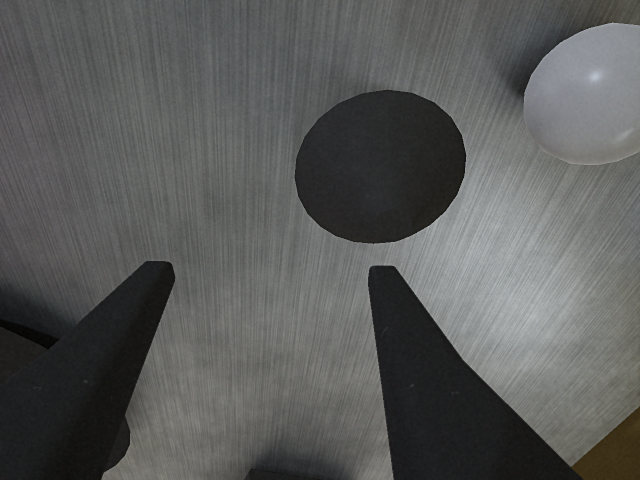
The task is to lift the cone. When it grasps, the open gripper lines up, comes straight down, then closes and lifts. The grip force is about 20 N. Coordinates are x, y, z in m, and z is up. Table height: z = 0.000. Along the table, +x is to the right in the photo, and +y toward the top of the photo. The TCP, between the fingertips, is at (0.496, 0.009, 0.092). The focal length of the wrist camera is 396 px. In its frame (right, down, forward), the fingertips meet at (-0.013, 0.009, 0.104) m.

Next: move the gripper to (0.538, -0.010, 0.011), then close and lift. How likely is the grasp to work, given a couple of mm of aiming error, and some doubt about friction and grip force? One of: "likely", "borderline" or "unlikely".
unlikely
